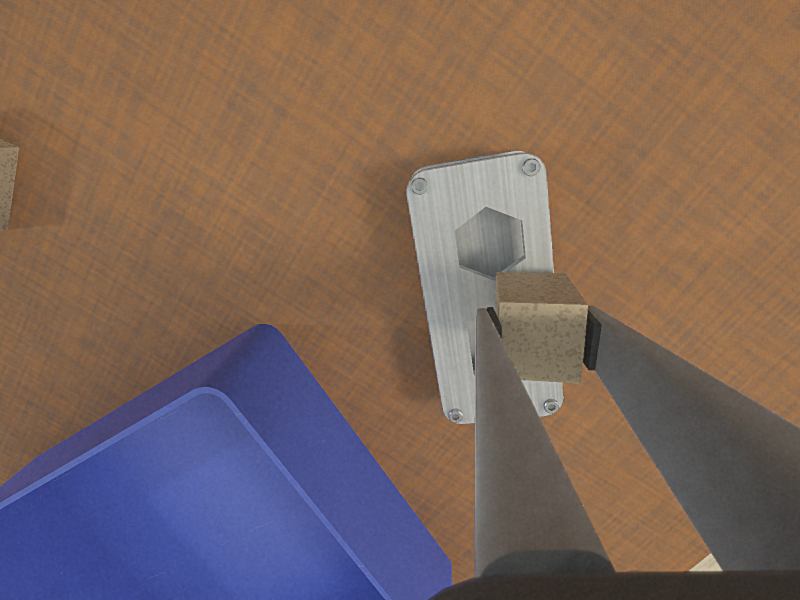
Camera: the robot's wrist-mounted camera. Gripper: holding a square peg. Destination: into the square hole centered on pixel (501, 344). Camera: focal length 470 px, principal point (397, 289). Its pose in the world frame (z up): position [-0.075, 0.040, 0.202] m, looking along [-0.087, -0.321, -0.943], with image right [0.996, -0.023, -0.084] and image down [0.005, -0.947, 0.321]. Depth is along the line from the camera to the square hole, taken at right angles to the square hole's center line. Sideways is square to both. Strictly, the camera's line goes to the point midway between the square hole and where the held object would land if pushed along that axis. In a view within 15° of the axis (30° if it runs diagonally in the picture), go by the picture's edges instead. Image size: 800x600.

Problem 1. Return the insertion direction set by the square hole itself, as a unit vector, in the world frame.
[0.00, 0.00, -1.00]
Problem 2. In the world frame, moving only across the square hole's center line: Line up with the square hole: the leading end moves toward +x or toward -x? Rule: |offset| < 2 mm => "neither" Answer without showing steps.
-x
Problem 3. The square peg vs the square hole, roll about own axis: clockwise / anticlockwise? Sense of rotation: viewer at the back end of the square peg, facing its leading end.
clockwise
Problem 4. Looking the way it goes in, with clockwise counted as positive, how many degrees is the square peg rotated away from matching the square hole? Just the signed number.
+8
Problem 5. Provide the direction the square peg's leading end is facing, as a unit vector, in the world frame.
[0.09, -0.05, -0.99]
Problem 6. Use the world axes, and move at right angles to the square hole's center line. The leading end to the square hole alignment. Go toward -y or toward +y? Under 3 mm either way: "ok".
-y
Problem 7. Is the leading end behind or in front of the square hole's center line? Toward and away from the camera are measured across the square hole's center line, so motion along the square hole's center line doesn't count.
in front
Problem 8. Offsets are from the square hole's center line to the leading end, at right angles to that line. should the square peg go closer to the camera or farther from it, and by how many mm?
farther from the camera, 13.8 mm
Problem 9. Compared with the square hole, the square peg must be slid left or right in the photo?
Left
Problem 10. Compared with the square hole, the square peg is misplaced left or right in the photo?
Right
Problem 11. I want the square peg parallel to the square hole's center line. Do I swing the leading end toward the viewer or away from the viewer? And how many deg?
toward, 5 degrees
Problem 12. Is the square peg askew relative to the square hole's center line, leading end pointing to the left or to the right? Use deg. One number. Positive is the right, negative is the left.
3
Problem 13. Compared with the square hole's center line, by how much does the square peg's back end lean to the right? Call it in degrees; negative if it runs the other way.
-3
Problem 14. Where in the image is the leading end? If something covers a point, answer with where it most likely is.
(528, 304)
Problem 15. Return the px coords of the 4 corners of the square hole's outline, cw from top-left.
(466, 319), (531, 310), (536, 368), (473, 375)
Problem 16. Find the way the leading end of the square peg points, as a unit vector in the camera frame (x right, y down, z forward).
[0.17, -0.27, 0.95]
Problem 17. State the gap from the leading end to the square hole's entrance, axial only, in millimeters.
3.1 mm
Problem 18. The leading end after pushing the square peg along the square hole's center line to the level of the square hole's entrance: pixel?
(527, 302)
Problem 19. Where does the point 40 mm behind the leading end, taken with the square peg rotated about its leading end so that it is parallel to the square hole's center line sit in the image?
(551, 349)
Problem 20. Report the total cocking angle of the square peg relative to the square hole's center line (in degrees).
6 degrees
